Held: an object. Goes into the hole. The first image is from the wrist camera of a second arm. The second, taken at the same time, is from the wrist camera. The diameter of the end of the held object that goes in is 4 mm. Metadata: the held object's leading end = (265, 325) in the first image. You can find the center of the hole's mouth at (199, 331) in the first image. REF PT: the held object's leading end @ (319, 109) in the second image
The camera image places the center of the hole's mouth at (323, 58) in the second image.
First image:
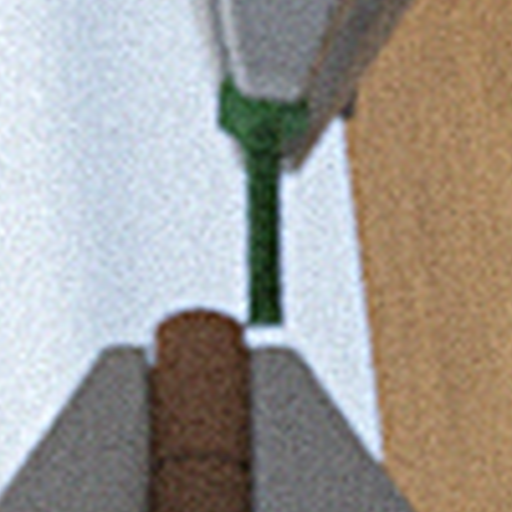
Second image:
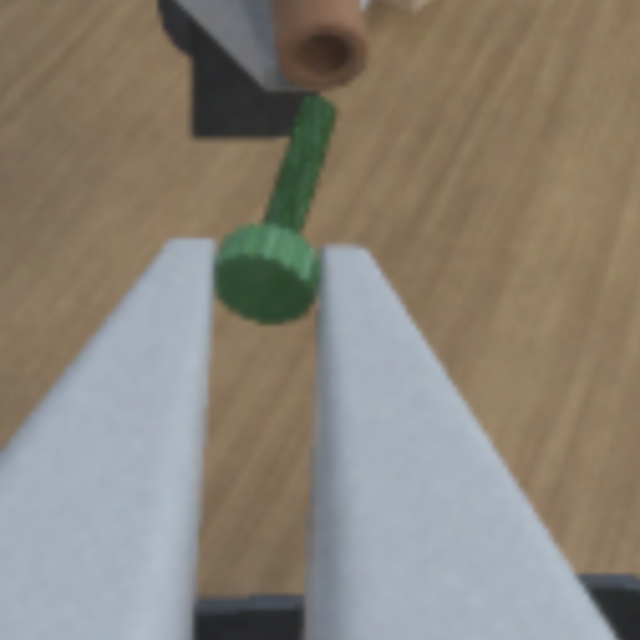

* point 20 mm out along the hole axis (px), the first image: (199, 170)
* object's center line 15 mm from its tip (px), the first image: (263, 178)
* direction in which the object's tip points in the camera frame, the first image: [0.00, 0.91, -0.41]
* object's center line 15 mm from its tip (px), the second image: (286, 214)
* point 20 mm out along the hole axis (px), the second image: (343, 205)
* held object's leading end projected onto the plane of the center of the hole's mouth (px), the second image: (319, 104)
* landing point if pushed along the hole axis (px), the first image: (265, 331)
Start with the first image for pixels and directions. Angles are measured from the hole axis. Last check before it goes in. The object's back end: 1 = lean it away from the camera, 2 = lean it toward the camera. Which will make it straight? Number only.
1
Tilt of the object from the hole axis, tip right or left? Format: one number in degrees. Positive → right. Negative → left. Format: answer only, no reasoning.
-1
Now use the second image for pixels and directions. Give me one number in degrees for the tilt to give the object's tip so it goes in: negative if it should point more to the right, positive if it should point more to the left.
+17°
